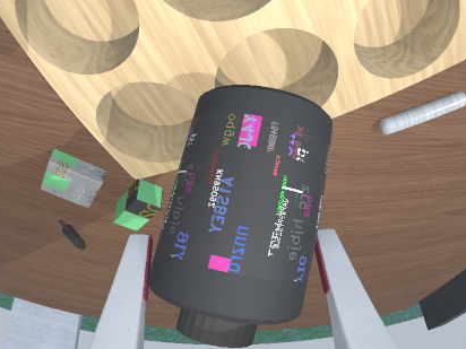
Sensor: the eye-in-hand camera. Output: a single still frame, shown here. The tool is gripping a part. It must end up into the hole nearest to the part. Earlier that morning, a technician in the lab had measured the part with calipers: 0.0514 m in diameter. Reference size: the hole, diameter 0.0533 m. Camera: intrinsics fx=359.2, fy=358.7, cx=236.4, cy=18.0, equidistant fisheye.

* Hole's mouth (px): (278, 82)
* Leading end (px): (265, 112)
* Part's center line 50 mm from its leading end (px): (237, 243)
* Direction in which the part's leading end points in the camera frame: [0.21, -0.80, 0.56]
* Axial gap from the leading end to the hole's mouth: 19 mm
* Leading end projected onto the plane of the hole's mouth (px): (259, 82)
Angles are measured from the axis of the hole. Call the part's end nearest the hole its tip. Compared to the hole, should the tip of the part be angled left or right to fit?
Left.
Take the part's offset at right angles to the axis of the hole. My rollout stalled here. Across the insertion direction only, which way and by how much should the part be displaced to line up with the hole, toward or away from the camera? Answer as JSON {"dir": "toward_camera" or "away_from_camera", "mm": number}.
{"dir": "away_from_camera", "mm": 2}
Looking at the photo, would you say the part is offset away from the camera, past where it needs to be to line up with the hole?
No
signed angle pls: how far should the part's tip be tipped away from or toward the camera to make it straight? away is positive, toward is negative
+24°
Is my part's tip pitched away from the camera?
No.
